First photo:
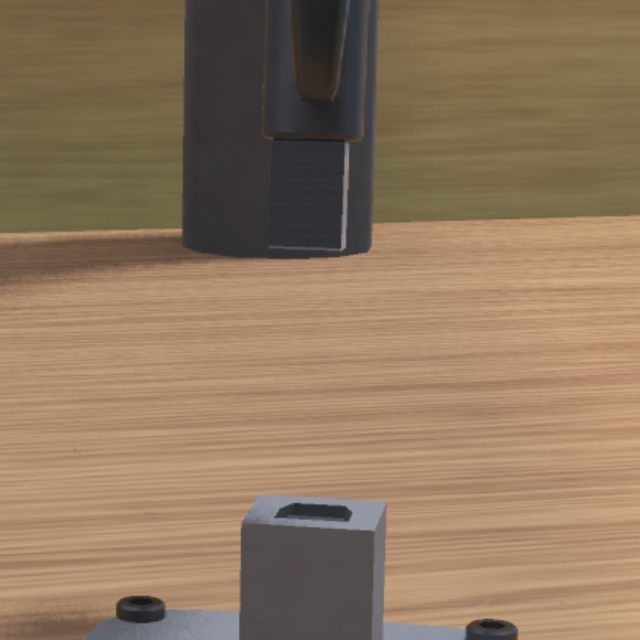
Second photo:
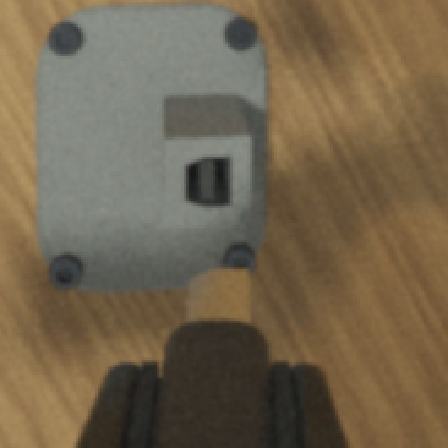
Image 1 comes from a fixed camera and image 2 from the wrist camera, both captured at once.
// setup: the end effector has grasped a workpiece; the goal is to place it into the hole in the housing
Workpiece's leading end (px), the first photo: [308, 249]
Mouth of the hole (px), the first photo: [315, 512]
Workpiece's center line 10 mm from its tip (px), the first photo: [311, 158]
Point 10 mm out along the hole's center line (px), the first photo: [317, 424]
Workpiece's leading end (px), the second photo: [219, 299]
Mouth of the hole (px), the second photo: [208, 182]
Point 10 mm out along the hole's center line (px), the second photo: [213, 211]
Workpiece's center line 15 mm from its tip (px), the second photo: [216, 384]
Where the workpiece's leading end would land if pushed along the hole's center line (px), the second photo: [202, 191]
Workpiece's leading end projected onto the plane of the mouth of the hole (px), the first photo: [302, 509]
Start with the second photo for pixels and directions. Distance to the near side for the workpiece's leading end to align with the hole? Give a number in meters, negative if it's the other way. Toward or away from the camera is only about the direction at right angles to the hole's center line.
0.0014
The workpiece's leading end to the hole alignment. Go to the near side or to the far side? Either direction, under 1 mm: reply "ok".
Near side
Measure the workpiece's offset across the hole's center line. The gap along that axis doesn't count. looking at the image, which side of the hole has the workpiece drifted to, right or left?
left
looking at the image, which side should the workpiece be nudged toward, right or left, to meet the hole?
right
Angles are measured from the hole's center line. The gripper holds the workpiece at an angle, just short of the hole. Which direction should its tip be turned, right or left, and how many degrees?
Left, 6 degrees
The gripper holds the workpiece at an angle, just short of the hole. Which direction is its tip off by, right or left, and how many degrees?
Right, 6 degrees
